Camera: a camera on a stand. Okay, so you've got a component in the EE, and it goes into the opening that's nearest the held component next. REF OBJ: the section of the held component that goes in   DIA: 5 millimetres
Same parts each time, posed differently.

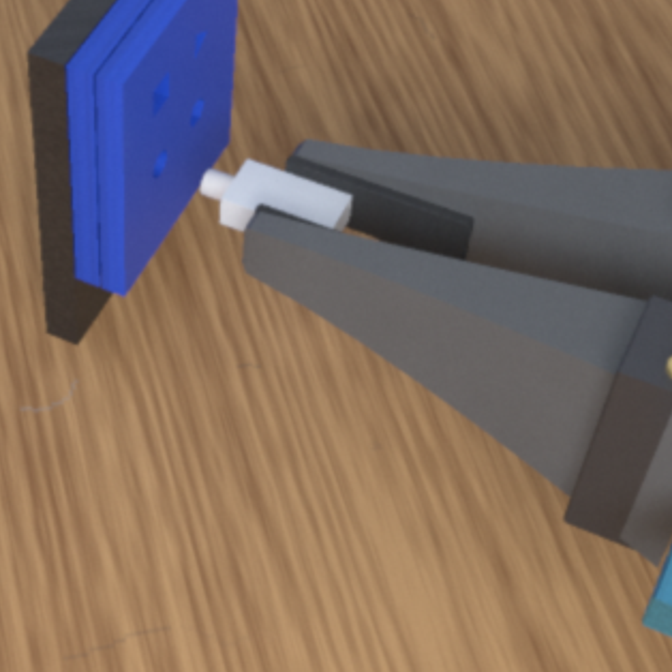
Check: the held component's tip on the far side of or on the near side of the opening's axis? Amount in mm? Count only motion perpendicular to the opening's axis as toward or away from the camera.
0.0 mm

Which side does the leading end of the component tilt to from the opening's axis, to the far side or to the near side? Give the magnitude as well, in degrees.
0°

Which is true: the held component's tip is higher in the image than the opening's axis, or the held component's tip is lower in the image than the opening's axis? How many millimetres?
0.0 mm
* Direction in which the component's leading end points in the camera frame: [-0.87, -0.36, 0.32]

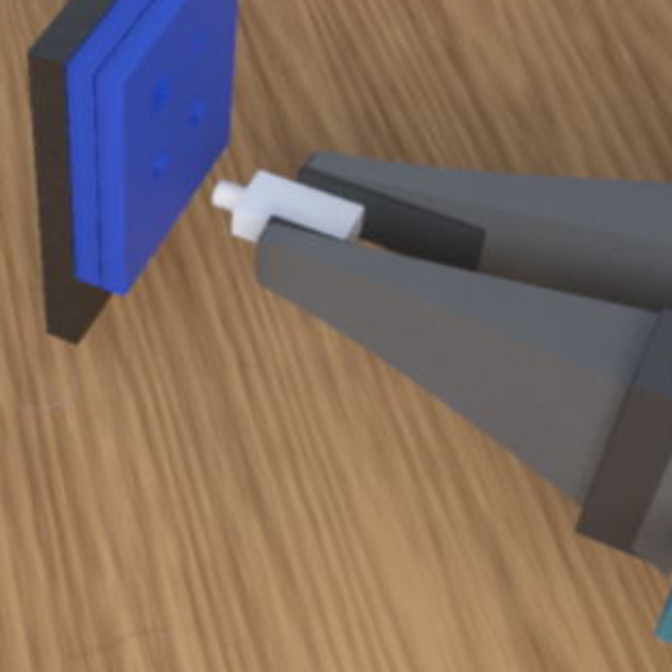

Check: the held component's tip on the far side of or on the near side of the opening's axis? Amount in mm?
1.6 mm to the far side

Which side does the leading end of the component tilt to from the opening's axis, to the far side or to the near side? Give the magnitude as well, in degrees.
0°

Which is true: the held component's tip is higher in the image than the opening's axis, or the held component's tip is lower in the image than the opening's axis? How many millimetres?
1.1 mm lower
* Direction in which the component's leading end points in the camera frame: [-0.87, -0.36, 0.32]

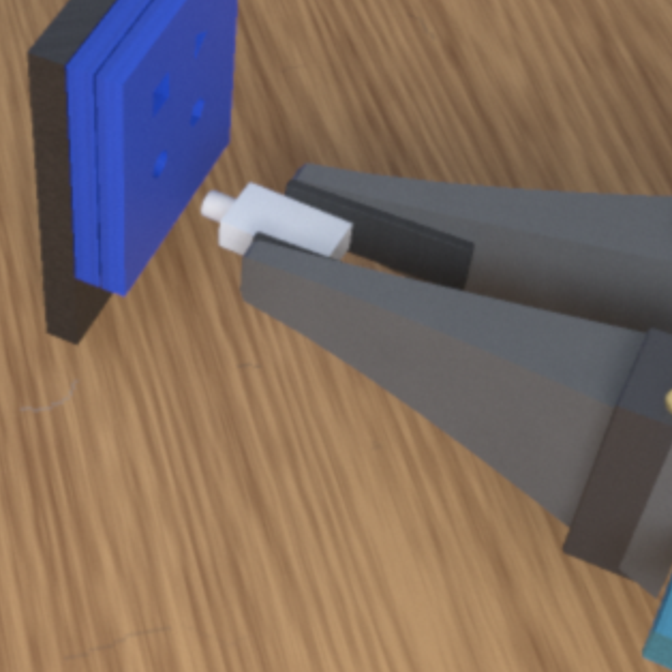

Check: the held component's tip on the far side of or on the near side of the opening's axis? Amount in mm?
0.0 mm

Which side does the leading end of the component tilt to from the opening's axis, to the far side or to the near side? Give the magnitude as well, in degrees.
3° to the far side

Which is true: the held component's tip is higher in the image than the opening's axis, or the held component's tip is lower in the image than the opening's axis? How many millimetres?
3.6 mm lower
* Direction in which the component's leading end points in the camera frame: [-0.84, -0.40, 0.36]

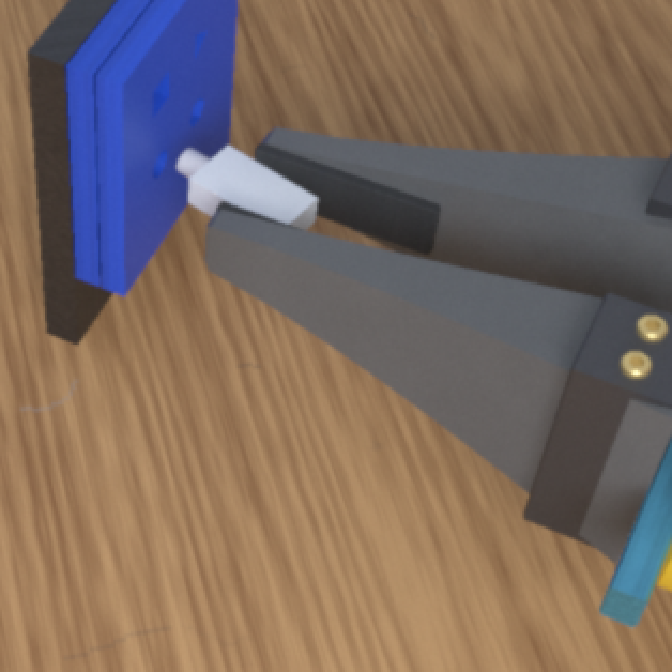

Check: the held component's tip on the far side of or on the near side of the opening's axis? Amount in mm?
2.1 mm to the far side

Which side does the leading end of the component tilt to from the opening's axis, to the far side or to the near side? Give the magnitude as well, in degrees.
9° to the far side

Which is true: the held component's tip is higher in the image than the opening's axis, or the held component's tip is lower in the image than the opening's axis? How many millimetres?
2.4 mm higher
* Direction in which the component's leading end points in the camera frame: [-0.73, -0.52, 0.43]
